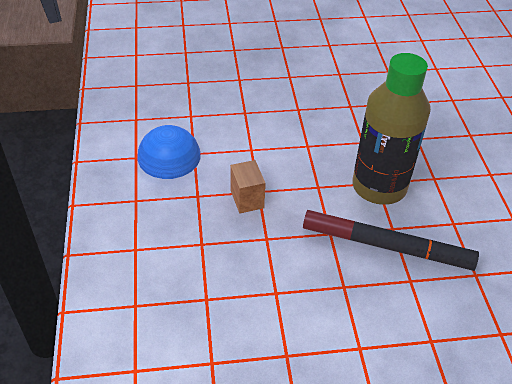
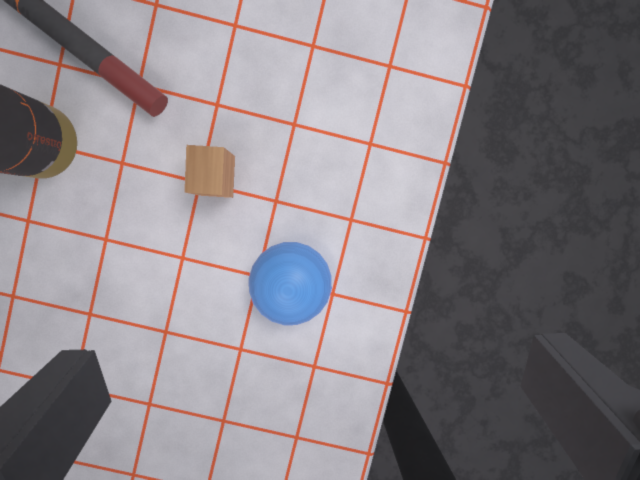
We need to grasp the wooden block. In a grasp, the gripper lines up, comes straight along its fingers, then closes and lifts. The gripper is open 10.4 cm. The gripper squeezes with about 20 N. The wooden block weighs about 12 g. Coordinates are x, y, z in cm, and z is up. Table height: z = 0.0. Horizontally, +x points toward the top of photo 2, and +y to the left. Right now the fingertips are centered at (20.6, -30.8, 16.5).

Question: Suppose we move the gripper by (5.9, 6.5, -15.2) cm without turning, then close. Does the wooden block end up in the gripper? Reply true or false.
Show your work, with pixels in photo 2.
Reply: Open fingertips: (133, 185) and (293, 181)
Their height above the table: 1.2 cm
Way in: clear.
The fingers overlap it by 2.1 cm from their tips.
Width at the pads: 2.2 cm
Once gripped, the pads press on it head-on.
Weight: about 12 g
Center of mass: (211, 173)
The pads can hold that.
Answer: true

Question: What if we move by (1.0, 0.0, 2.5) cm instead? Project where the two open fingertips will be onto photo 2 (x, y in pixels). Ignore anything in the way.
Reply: (20, 383) and (608, 362)

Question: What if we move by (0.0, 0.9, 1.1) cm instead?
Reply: (31, 397) and (511, 380)

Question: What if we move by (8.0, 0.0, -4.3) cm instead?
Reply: (166, 99) and (463, 92)

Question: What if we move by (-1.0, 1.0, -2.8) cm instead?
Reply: (125, 366) and (445, 355)

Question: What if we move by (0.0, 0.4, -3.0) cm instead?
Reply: (144, 335) and (460, 325)

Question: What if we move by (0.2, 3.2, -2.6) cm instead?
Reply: (49, 335) and (380, 324)

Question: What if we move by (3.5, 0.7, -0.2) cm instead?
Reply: (77, 232) and (498, 220)
